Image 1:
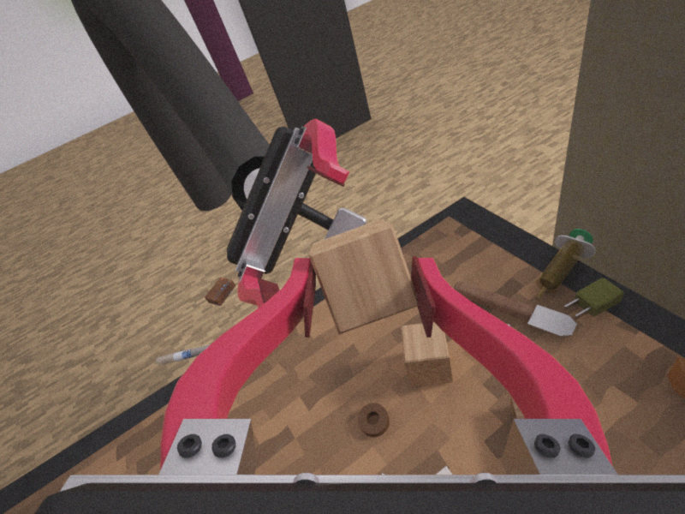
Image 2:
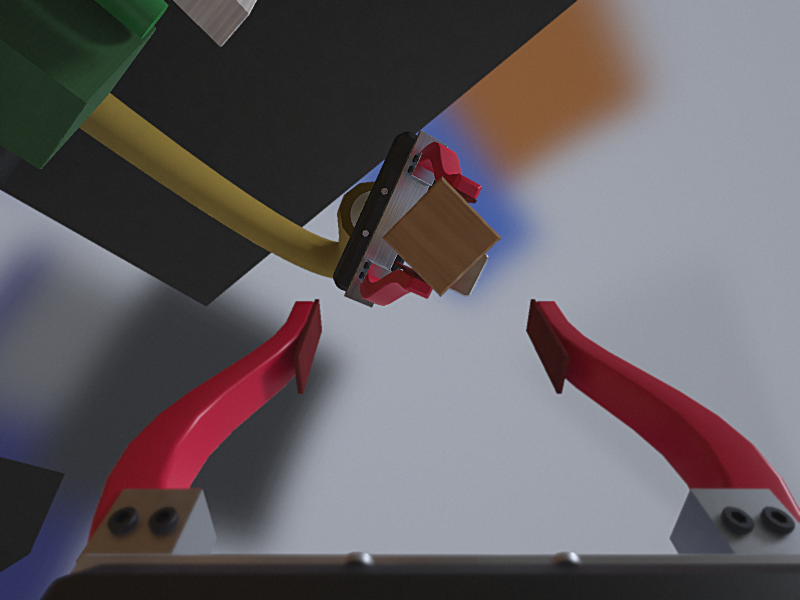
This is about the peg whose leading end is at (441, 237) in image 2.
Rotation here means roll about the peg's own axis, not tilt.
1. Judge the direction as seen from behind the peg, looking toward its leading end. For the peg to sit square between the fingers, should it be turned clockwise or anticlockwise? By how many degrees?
20° clockwise
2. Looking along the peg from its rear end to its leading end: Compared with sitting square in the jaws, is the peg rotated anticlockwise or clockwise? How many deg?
20° anticlockwise
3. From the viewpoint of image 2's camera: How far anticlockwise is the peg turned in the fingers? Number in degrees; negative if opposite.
-20
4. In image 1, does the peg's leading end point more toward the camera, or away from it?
away
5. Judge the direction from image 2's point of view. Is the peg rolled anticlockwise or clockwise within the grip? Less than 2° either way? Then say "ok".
clockwise
